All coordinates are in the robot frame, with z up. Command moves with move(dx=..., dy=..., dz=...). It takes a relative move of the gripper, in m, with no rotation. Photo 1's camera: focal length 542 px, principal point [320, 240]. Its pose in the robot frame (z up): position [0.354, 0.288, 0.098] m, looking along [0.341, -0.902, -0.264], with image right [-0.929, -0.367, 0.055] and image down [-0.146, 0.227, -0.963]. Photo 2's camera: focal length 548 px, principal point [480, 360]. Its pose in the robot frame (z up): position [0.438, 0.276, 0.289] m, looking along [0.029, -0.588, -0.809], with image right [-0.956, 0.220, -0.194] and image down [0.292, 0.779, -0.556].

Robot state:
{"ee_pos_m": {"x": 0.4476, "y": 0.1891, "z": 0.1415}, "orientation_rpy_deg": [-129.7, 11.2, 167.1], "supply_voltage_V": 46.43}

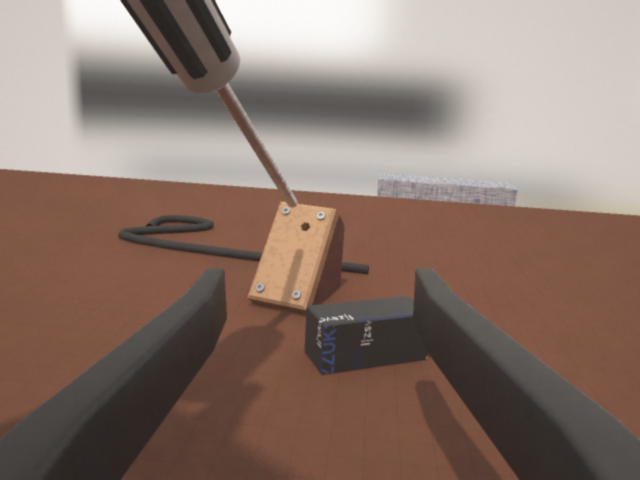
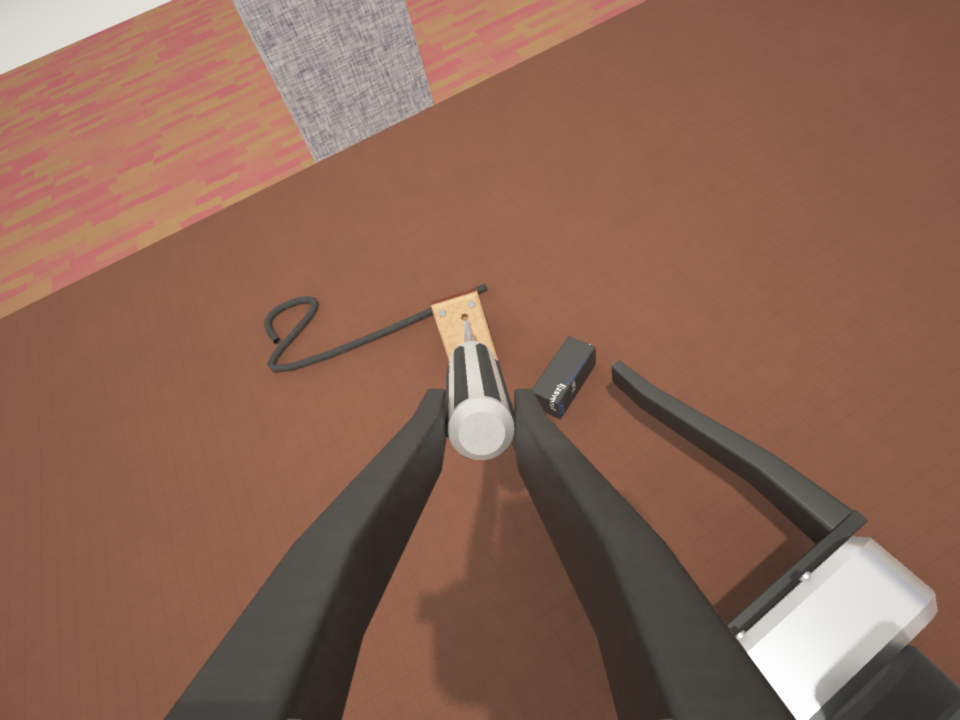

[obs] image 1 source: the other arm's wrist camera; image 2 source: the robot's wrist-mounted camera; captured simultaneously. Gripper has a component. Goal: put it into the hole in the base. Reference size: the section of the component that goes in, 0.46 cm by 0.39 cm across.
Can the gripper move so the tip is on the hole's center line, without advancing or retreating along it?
move(dx=0.0008, dy=0.0000, dz=-0.0001)
